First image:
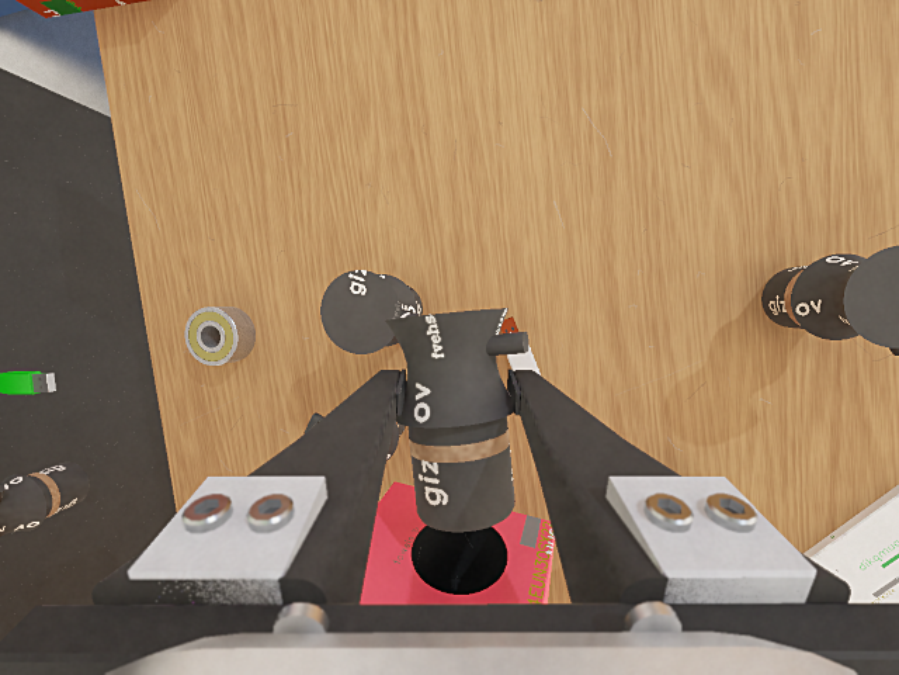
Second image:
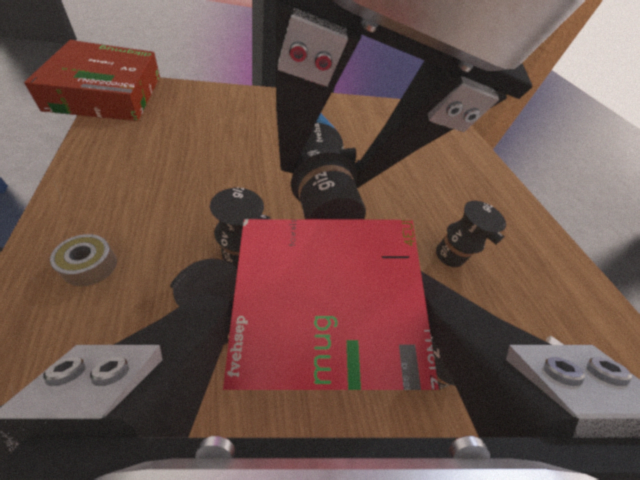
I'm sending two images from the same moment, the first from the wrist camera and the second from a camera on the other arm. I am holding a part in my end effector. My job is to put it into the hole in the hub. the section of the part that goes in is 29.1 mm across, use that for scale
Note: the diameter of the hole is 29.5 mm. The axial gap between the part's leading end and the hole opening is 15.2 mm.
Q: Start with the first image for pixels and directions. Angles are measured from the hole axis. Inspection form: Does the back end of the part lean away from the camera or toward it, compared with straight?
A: The back end leans 17° away from the camera.

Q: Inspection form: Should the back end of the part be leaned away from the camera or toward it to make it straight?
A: The back end should be leaned 17° toward the camera.

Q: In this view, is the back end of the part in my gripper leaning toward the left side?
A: Yes

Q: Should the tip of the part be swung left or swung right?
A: It should be swung left.

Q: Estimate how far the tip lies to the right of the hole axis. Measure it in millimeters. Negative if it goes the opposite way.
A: 2

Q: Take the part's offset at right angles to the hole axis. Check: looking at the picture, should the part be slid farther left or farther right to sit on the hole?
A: Farther left
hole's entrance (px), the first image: (459, 550)
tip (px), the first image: (466, 508)
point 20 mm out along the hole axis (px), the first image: (460, 497)
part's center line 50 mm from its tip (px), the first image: (449, 340)
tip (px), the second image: (336, 220)
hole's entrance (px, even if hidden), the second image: (334, 249)
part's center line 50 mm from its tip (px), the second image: (316, 158)
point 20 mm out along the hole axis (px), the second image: (333, 210)
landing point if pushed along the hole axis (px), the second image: (337, 250)
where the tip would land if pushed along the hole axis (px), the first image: (465, 548)

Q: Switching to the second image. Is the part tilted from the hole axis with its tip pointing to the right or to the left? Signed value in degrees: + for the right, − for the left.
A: 12
